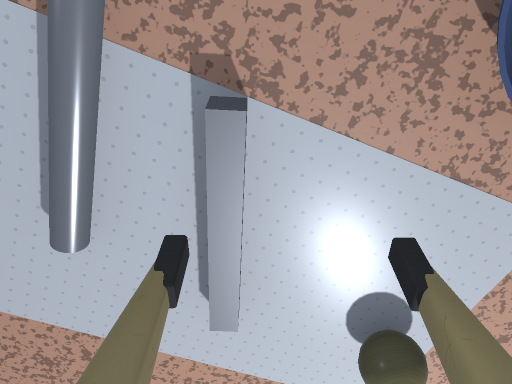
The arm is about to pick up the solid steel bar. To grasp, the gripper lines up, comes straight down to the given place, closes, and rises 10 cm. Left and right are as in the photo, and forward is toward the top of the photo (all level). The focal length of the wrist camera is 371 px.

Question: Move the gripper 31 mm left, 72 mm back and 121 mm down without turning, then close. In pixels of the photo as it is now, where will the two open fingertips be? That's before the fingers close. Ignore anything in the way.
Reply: (182, 214) and (275, 215)

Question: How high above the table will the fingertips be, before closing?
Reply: 10 mm

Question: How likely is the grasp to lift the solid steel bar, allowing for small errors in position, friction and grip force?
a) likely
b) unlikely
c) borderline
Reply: a

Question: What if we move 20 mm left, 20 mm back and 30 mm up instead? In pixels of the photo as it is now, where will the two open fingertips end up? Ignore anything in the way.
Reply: (108, 367) and (336, 370)

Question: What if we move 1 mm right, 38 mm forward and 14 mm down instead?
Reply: (187, 116) and (401, 118)

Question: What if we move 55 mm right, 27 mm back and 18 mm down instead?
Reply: (339, 270) and (502, 272)

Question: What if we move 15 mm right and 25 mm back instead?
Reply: (237, 299) and (419, 302)

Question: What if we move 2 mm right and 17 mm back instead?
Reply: (198, 283) and (385, 285)

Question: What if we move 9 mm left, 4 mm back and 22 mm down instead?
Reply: (175, 215) and (345, 217)

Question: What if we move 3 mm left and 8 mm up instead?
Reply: (175, 263) and (389, 265)

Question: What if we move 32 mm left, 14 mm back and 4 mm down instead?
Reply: (104, 267) and (288, 269)
